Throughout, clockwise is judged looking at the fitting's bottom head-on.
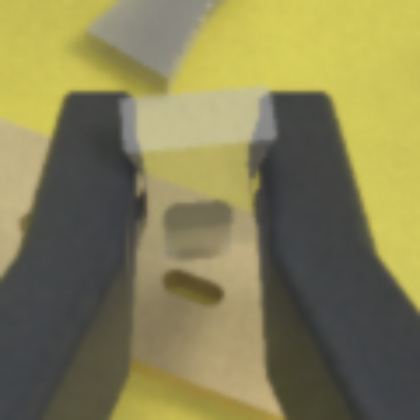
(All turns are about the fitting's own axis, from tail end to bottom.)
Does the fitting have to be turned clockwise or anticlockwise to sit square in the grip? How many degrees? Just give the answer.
6° anticlockwise
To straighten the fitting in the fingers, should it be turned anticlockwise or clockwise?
anticlockwise
